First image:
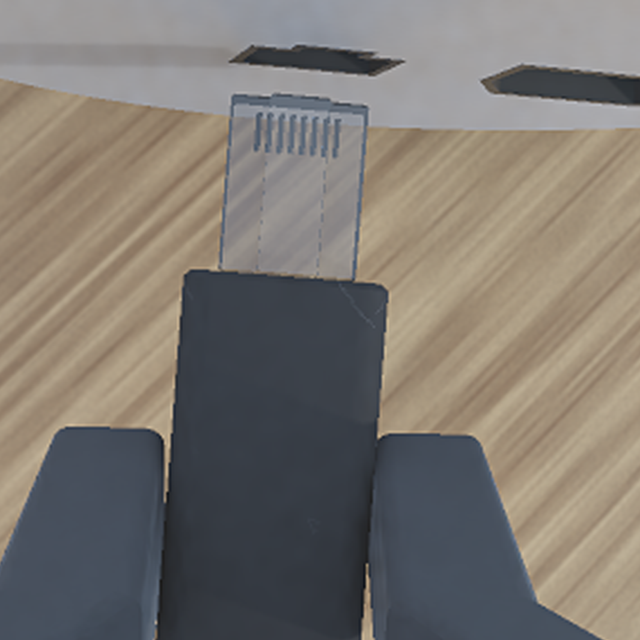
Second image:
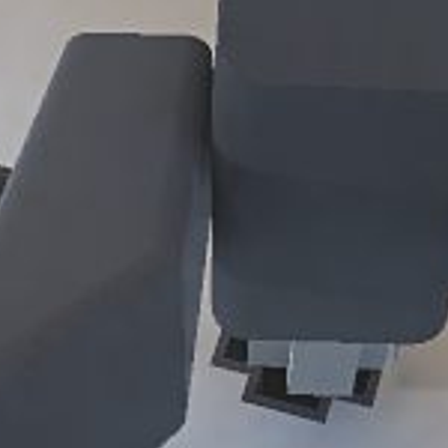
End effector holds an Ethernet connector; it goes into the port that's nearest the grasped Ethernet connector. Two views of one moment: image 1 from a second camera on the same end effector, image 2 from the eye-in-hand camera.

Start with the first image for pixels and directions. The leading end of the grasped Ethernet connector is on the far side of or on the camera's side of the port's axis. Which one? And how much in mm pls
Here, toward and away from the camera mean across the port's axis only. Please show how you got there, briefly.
The first image: leading end at x=300, y=104, port at x=316, y=61
The second image: leading end at x=321, y=329, port at x=305, y=337
Let g be the gap along the axis, d the offset away from the first image's camera, and s the offset to the right in the first image
s ≈ -1.3 mm
In the first image it looks 3.7 mm out along the axis: 0.98 g + 0.18 d = 3.7
In the second image it looks 0.6 mm out along the axis: 0.33 g + 0.94 d = 0.6
Solving: g = 3.9 mm, d = -0.7 mm
=> 0.7 mm to the camera's side

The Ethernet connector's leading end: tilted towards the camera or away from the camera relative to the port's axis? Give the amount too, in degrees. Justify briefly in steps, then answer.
Leading end at x=300, y=104
30 mm back along its center line: x=273, y=450
If it were straight, that would be at x=286, y=451
The difference has a component of 0.3 px away from the camera
At about 1.04 px/mm, that's 0.3 / 1.04 = 0.3 mm
Its tail end leans asin(0.3 / 30) = 1° that way, so its leading end points towards the camera
=> 1° towards

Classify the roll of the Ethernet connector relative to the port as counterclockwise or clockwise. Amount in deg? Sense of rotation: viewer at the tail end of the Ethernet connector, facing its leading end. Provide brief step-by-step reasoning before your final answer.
Across its leading end, its midline runs from x=232, y=98 to x=366, y=110
Matched to the port, that would run from x=234, y=96 to x=363, y=112
So it's rolled about 14° counterclockwise
=> 14° counterclockwise

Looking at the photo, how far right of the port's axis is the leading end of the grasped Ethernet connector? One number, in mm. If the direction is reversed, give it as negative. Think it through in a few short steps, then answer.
Leading end at x=300, y=104, port at x=316, y=61
Gap along the axis ≈ 3.9 mm
Pushed straight in, it lands at x=301, y=59
Its miss has a component of 14.6 px left
Scale that way ≈ 11.56 px/mm
Offset = 14.6 / 11.56 = 1.3 mm
=> -1.3
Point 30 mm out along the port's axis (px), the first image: x=303, y=406
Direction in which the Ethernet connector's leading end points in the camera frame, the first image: [0.08, -1.00, -0.01]
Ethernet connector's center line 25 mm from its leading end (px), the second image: x=339, y=202
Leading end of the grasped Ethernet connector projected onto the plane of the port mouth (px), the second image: x=321, y=345
